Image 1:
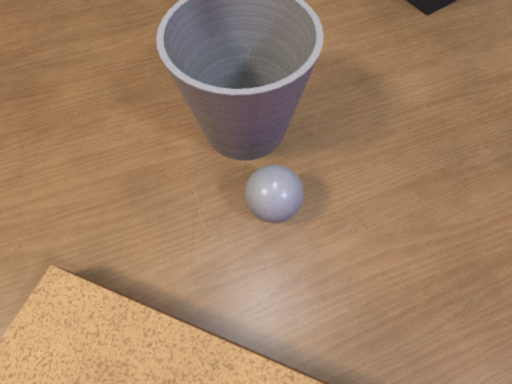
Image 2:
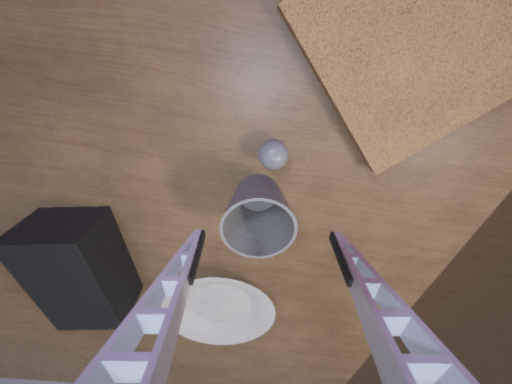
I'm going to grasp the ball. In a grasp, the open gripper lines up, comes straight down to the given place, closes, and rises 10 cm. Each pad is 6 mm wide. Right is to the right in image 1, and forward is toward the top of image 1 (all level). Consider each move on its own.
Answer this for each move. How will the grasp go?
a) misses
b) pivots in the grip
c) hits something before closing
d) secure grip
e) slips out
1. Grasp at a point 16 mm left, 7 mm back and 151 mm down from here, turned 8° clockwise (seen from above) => d
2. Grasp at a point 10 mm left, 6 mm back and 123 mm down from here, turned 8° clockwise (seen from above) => e
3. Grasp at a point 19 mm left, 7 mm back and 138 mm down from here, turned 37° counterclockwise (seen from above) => c
